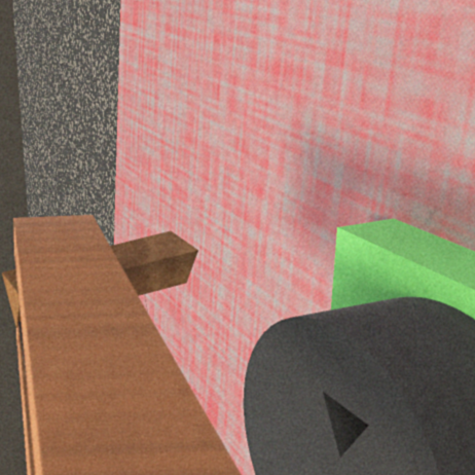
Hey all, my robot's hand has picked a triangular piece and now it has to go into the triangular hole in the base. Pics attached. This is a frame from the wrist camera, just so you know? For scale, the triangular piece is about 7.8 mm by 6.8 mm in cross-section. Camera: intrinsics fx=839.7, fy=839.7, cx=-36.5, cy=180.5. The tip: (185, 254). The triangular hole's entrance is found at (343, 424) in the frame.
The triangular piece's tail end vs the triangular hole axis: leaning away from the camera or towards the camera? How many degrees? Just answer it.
Away, 4°

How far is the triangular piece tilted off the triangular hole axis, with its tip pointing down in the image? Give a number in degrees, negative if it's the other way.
-5
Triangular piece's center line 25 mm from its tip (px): (19, 297)
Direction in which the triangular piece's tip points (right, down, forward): [0.96, -0.21, 0.20]
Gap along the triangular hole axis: 20.0 mm
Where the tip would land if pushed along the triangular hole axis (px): (306, 235)
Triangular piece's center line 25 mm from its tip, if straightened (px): (18, 280)
